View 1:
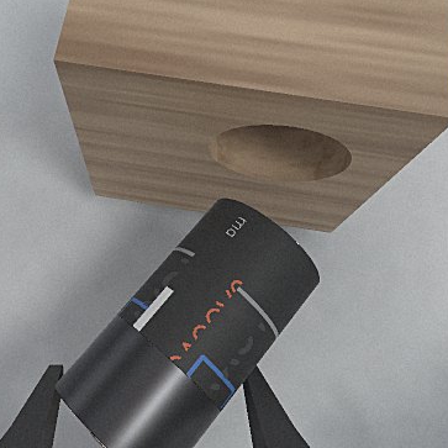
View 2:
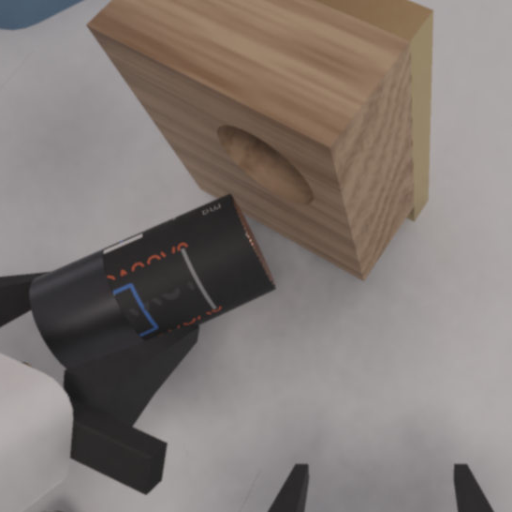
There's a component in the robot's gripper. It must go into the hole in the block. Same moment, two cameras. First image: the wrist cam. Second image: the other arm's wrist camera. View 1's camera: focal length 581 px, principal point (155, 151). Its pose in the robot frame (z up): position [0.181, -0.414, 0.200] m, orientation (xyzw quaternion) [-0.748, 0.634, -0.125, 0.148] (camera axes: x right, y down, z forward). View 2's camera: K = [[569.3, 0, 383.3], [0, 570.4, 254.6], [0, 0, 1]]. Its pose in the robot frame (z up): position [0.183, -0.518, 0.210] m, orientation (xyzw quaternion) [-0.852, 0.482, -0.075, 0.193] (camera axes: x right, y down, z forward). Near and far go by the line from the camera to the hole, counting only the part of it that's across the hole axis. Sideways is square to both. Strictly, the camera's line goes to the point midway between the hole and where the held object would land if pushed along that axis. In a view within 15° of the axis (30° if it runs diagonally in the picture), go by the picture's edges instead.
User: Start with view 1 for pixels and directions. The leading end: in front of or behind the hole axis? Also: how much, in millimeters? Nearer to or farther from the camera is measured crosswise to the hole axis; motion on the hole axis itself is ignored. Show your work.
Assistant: View 1: leading end at (266, 241), hole at (278, 156)
View 2: leading end at (254, 241), hole at (265, 167)
Let g be the gap along the axis, d the offset away from view 1's camera, and s the offset to the right in view 1
s ≈ -1.0 mm
In view 1 it looks 22.5 mm out along the axis: 0.92 g + 0.39 d = 22.5
In view 2 it looks 11.2 mm across the axis (right is positive): 0.64 d + 0.77 s = 11.2
Solving: g = 16.5 mm, d = 18.7 mm
So: behind, 18.7 mm
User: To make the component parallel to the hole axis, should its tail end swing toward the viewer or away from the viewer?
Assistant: away
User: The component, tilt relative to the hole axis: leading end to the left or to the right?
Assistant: right
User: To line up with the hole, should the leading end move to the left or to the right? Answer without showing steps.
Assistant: right
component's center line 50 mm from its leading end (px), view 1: (137, 398)
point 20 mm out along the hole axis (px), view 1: (270, 236)
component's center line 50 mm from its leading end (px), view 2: (99, 311)
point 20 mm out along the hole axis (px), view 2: (223, 220)
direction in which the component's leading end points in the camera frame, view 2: [0.90, -0.42, 0.14]
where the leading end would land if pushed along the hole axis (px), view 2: (284, 201)
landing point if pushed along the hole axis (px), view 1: (271, 182)
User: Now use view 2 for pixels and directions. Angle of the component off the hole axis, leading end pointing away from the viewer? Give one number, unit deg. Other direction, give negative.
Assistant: -16
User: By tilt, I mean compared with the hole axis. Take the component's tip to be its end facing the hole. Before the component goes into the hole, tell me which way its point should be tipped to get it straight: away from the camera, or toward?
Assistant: Away
